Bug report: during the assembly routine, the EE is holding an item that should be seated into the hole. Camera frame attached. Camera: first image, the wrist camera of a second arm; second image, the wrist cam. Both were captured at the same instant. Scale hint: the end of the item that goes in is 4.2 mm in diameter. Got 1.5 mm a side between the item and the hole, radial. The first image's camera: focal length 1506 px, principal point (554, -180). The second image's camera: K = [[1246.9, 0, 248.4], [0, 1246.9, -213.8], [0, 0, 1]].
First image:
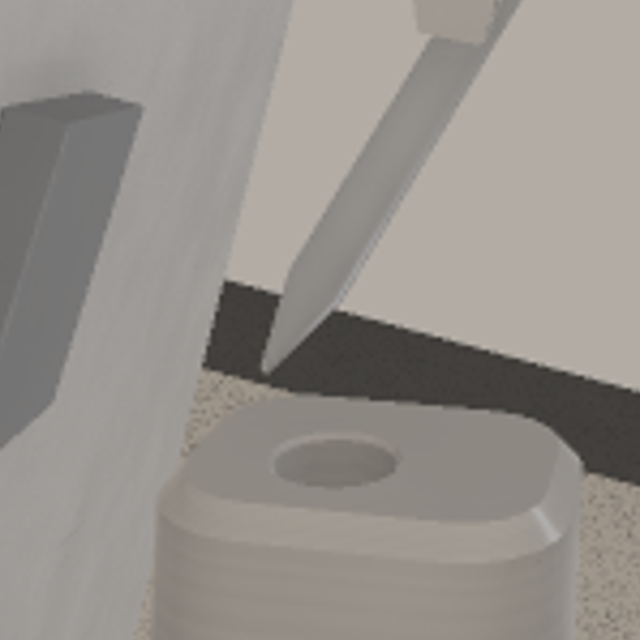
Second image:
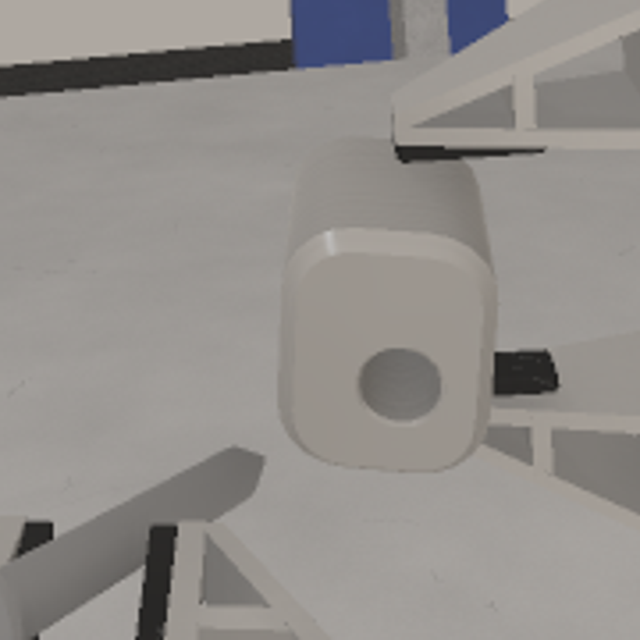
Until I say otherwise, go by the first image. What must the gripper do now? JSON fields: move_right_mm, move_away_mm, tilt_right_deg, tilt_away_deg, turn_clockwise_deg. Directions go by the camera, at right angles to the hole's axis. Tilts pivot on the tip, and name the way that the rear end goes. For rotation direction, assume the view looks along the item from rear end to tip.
{"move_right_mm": 4.6, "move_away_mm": -13.5, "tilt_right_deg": -30, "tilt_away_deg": -12, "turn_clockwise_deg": 0}
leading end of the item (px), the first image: (263, 371)
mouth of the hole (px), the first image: (335, 458)
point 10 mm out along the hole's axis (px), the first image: (343, 286)
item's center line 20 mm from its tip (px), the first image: (422, 109)
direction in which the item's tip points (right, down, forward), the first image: [-0.50, 0.83, -0.26]
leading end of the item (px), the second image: (262, 458)
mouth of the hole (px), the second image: (400, 387)
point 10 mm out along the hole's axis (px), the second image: (403, 472)
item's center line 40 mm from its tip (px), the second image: (24, 597)
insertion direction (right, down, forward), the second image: [0.09, -0.19, 0.98]
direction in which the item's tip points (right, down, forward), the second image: [0.37, 0.27, 0.89]
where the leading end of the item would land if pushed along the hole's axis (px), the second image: (262, 456)
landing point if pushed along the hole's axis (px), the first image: (263, 376)
